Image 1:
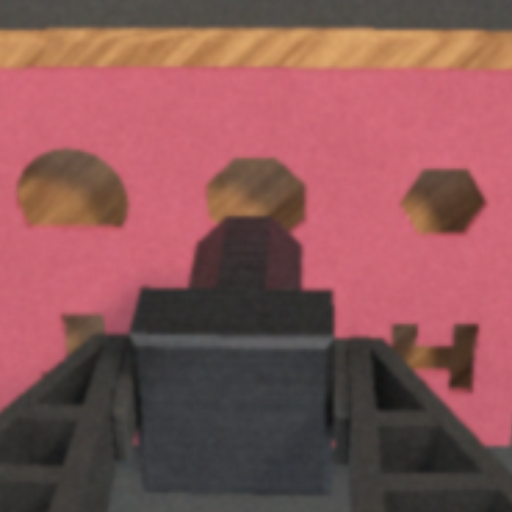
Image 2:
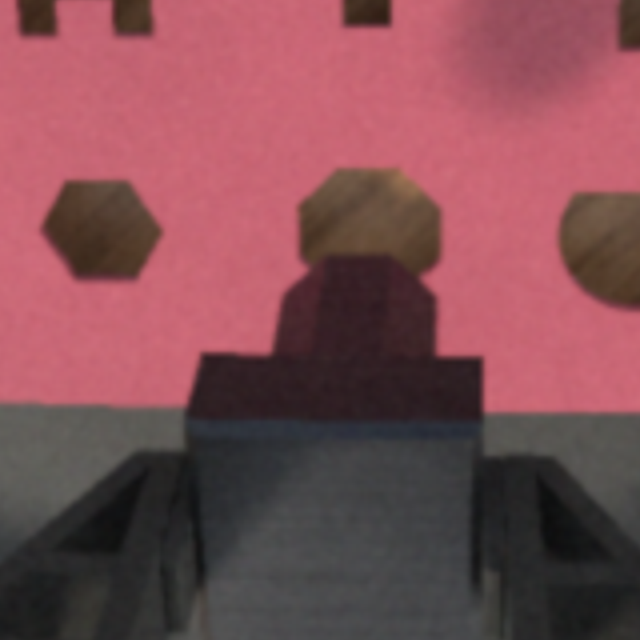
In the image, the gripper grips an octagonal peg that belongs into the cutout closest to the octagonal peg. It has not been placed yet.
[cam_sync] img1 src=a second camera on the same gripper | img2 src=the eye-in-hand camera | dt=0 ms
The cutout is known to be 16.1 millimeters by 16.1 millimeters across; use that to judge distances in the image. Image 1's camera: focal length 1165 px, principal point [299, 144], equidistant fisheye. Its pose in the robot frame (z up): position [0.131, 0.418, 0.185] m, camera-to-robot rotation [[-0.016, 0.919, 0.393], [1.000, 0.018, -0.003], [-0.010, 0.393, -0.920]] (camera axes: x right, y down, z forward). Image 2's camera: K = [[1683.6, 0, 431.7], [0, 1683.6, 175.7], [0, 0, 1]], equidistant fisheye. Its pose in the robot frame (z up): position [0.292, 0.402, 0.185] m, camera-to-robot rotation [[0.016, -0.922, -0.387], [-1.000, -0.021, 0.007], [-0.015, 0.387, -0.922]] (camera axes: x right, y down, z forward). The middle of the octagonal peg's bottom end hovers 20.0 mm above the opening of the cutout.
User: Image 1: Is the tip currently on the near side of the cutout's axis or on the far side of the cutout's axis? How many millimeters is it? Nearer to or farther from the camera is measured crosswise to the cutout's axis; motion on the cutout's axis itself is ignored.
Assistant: Near side, 0.3 mm

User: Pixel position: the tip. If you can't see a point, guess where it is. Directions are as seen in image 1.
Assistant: [249, 261]

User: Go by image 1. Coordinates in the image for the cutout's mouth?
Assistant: [256, 203]

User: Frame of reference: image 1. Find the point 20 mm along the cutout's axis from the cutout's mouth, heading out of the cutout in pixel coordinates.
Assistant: [250, 263]

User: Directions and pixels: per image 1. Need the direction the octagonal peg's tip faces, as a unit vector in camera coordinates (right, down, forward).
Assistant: [0.01, -0.39, 0.92]

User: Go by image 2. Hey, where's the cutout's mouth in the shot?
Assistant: [369, 234]

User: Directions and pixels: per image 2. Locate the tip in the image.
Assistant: [360, 320]

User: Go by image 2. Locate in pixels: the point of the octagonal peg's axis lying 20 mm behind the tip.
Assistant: [349, 423]

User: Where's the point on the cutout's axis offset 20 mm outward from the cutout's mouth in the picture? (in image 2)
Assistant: [359, 317]

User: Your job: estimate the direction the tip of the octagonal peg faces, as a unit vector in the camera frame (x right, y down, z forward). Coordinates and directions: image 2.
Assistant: [0.01, -0.39, 0.92]

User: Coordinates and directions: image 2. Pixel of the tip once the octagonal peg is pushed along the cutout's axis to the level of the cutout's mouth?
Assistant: [370, 236]

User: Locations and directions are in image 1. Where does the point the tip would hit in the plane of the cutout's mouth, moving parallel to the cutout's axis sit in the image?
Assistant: [255, 201]

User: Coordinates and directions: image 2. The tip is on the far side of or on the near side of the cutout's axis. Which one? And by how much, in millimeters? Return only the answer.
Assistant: Far side, 0.3 mm
